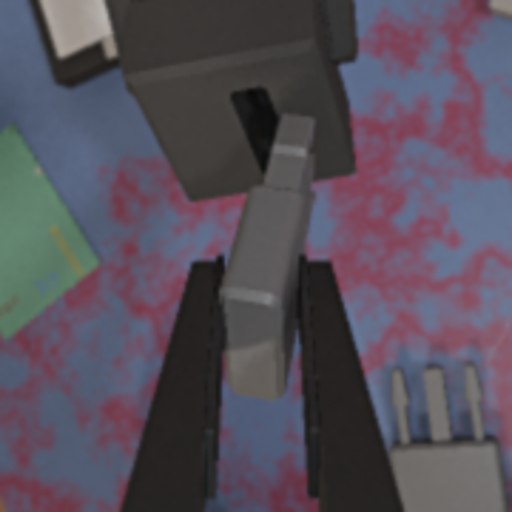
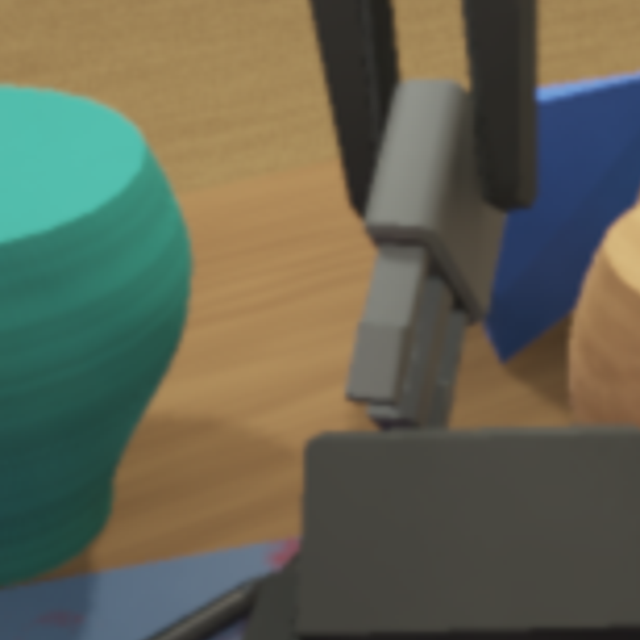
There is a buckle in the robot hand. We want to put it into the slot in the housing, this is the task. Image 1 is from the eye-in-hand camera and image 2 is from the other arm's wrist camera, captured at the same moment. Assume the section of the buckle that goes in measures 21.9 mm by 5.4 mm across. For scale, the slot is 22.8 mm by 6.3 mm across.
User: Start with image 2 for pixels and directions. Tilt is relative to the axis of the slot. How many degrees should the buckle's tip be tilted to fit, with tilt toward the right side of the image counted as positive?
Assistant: 11°
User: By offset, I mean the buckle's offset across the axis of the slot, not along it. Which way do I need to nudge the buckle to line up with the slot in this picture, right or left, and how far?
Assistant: Right, 5.8 mm
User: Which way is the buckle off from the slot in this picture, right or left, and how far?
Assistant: Left, 5.8 mm
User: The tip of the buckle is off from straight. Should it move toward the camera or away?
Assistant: toward
